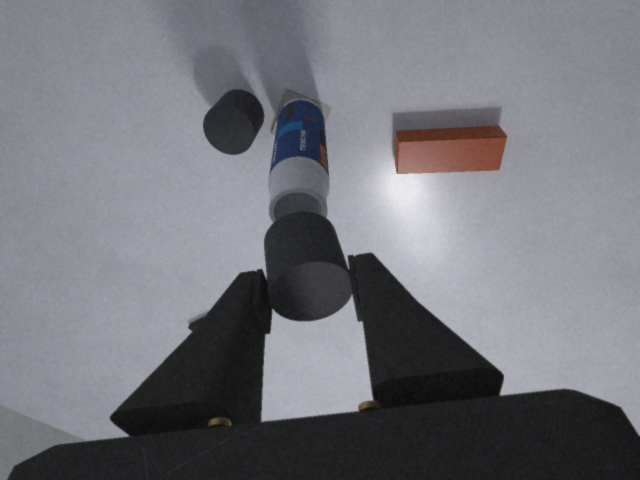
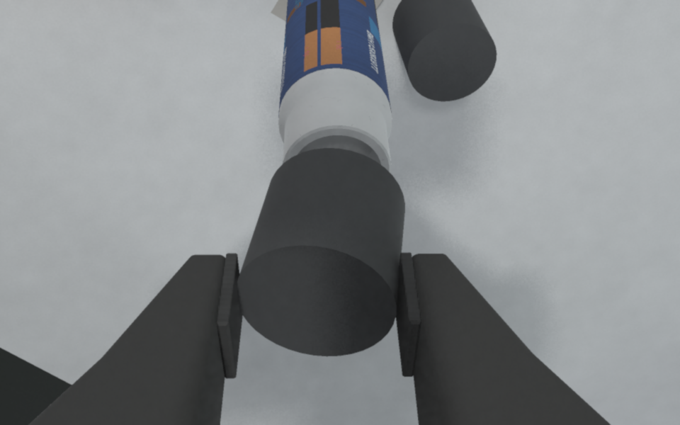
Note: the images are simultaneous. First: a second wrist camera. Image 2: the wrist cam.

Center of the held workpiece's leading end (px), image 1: x=300, y=241
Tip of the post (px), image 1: x=298, y=212
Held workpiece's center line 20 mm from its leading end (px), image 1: x=307, y=274
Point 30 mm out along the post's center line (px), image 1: x=296, y=258
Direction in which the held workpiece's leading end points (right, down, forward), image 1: [-0.17, -0.62, 0.76]
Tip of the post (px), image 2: x=336, y=172
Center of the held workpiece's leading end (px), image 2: x=336, y=204
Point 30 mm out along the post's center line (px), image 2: x=340, y=258
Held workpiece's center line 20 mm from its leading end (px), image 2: x=323, y=267
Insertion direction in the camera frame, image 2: [-0.02, -0.65, 0.76]
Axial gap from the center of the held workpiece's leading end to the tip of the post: 16.0 mm
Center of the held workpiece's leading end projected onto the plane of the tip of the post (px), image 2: x=334, y=161
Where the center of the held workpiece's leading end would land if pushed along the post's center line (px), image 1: x=301, y=218
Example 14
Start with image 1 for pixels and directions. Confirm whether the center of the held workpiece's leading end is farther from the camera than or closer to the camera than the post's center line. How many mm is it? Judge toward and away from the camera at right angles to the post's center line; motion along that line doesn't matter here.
3.1 mm farther
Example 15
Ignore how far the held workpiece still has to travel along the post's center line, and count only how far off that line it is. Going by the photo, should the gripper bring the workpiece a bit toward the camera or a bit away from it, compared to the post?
A bit toward the camera, 3.1 mm.
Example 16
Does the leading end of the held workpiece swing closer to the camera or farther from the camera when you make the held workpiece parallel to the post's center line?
Closer
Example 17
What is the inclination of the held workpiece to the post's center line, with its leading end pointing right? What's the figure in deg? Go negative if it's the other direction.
-8
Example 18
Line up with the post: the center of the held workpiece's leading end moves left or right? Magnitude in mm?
1.4 mm left
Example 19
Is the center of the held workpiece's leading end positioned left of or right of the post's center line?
Right
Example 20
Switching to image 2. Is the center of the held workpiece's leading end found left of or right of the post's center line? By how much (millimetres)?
0.5 mm left
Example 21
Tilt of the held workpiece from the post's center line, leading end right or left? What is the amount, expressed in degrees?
9° right
